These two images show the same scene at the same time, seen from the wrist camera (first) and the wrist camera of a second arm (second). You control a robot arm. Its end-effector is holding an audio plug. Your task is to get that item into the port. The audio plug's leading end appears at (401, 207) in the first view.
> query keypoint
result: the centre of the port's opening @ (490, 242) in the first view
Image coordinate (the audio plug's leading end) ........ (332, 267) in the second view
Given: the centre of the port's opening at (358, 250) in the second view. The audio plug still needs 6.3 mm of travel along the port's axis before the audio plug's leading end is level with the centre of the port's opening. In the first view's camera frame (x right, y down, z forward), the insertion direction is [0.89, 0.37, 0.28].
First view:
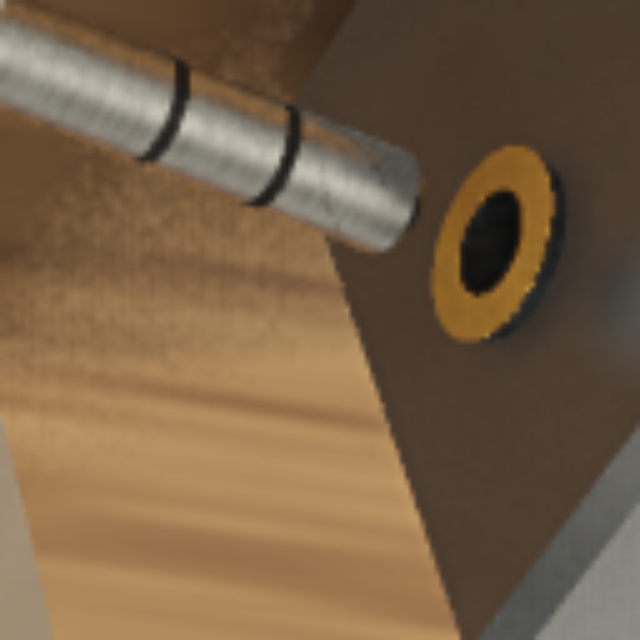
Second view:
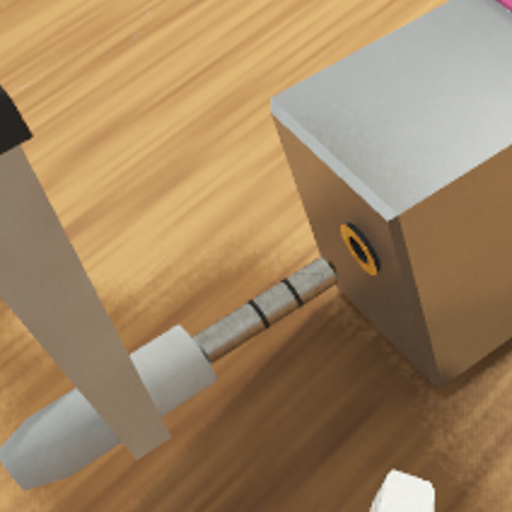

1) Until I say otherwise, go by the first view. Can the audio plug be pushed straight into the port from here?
Yes. It's lined up and straight, so push it straight in.
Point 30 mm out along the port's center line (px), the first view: (55, 72)
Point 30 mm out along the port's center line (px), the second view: (227, 333)
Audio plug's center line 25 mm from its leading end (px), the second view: (221, 337)
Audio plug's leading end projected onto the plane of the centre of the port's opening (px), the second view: (358, 250)
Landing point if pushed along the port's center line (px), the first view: (490, 241)
